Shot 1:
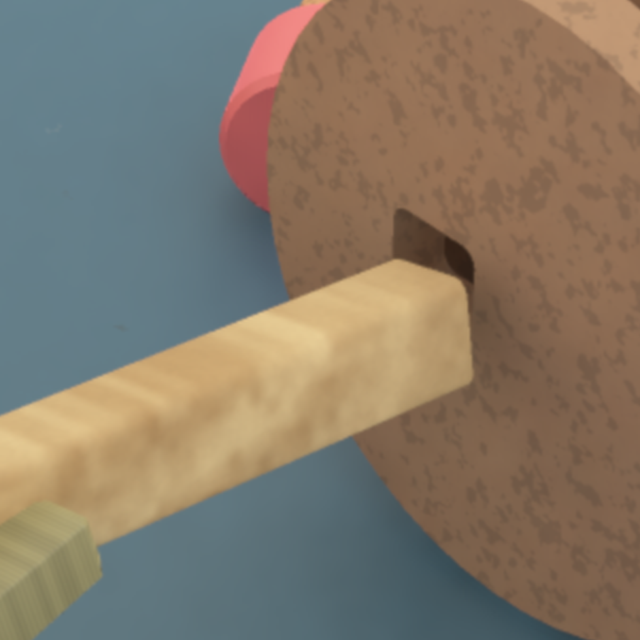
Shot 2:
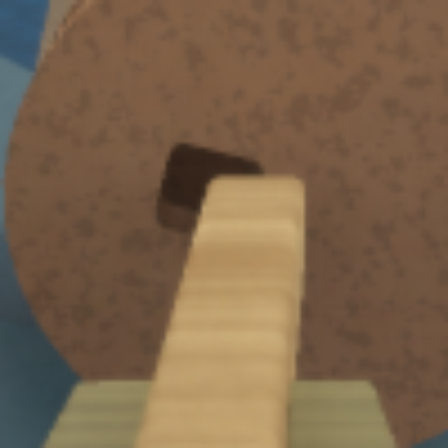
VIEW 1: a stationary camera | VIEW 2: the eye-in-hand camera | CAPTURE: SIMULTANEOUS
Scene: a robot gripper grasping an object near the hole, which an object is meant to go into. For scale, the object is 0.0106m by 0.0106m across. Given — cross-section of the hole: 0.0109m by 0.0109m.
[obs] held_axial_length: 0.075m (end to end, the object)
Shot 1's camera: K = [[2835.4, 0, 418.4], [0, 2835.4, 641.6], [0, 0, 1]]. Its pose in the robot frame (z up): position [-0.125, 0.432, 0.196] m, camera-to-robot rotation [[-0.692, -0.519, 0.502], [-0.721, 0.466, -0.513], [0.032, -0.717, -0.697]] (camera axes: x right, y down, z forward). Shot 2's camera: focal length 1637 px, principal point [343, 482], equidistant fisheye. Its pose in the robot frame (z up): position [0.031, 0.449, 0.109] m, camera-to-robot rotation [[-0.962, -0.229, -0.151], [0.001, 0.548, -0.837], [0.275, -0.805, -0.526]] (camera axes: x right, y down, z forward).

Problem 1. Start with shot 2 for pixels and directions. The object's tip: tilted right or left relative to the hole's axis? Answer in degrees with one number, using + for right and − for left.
+1
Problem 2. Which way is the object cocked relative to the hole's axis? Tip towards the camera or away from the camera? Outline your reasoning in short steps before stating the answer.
If it were straight, the object would be seen about 24° from end-on
It's seen about 18° from end-on
Its back end leans 24 - 18 = 6° towards the camera, so its tip points away from the camera
=> away
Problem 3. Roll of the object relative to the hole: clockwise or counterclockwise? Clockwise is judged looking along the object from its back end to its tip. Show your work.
Across its tip, its midline runs from [208, 222] to [304, 222]
Matched to the hole, that would run from [210, 209] to [303, 234]
So it's rolled about 16° counterclockwise
=> counterclockwise
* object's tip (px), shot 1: [430, 321]
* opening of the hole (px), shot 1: [432, 274]
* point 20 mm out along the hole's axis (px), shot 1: [273, 362]
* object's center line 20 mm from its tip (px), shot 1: [263, 391]
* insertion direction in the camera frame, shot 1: [0.72, -0.47, 0.51]
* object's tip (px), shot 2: [256, 222]
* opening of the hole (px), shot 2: [208, 194]
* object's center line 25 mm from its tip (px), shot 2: [242, 301]
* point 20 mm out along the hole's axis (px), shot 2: [194, 271]
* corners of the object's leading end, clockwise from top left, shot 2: [207, 176], [304, 176], [305, 267], [210, 267]
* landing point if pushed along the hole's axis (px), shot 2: [259, 201]
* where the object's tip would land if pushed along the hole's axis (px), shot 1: [475, 296]
